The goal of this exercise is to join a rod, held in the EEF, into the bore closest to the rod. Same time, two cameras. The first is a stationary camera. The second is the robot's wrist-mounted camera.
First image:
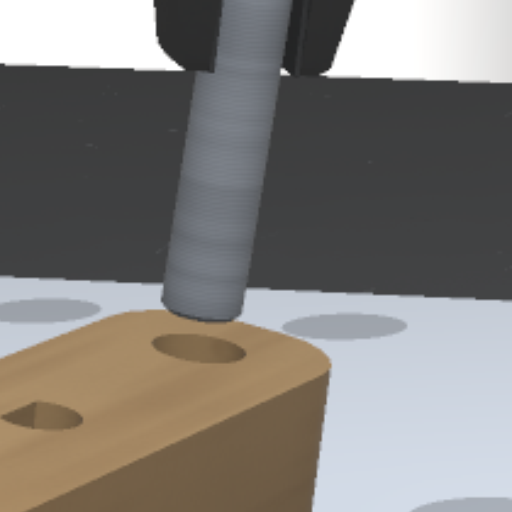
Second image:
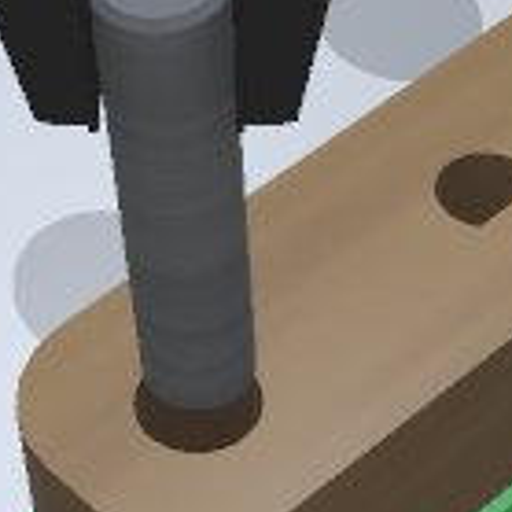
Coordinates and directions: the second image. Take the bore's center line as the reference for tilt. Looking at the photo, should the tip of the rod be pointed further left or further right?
It should be pointed further left.
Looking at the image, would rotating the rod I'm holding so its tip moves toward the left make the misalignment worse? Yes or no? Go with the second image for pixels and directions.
No
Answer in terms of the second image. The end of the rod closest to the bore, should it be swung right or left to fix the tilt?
It should be swung left.
